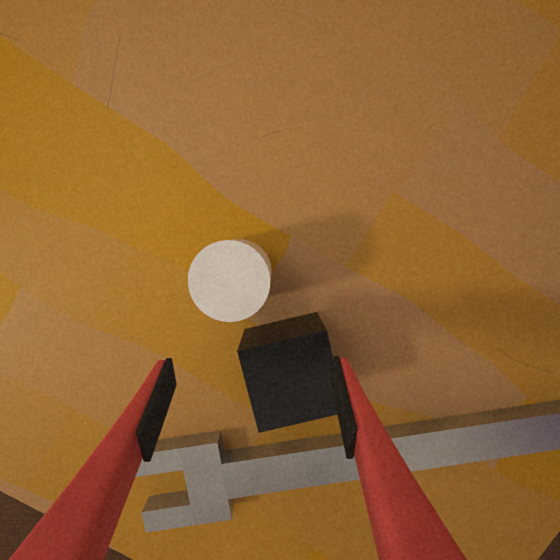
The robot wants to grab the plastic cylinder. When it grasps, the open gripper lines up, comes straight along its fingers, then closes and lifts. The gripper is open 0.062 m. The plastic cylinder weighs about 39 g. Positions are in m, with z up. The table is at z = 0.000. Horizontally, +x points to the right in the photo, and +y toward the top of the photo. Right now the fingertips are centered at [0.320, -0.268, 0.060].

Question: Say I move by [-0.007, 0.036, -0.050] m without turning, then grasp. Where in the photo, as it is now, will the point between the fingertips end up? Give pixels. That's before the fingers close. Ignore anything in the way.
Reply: [246, 268]

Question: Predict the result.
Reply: It's held firmly, and lifts cleanly.
